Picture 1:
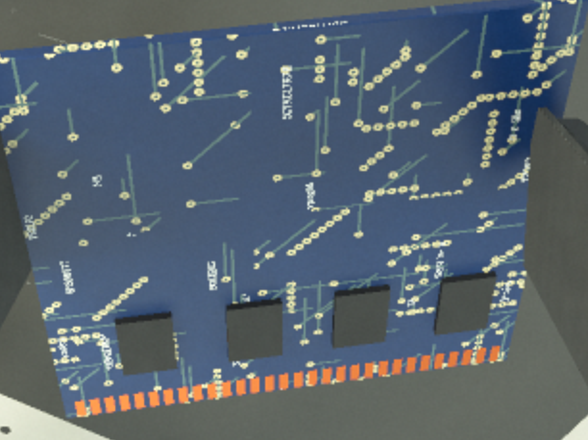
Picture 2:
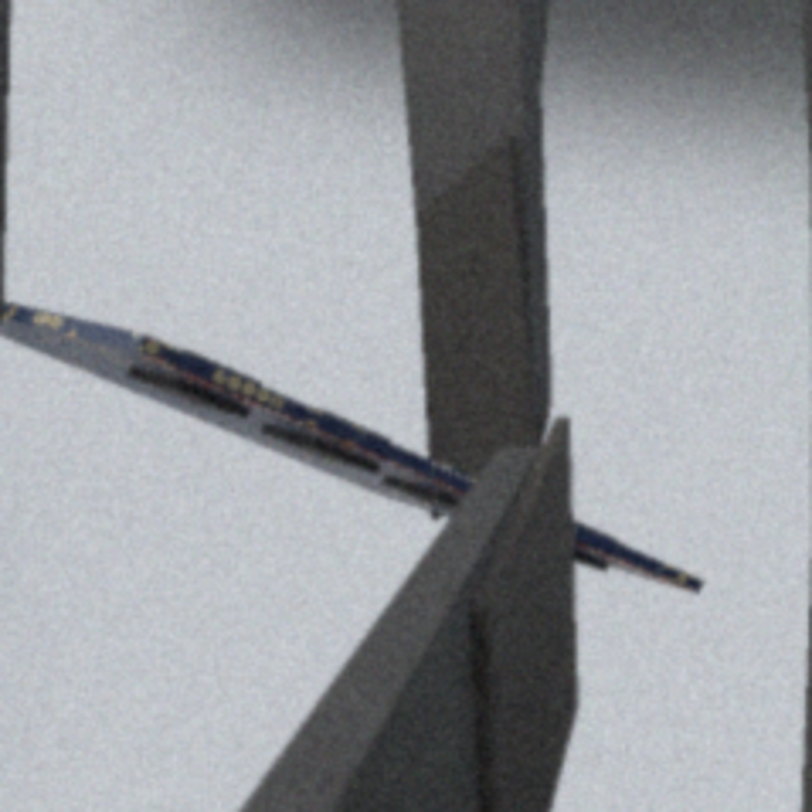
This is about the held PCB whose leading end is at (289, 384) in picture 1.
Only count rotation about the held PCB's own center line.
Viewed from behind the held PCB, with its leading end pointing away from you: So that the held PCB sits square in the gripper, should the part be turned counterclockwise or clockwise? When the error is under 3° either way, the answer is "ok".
Clockwise

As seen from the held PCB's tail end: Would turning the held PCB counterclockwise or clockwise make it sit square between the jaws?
Clockwise

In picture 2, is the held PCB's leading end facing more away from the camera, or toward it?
Toward

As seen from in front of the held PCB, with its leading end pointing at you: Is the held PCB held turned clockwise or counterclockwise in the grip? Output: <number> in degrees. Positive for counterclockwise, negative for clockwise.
-8.9
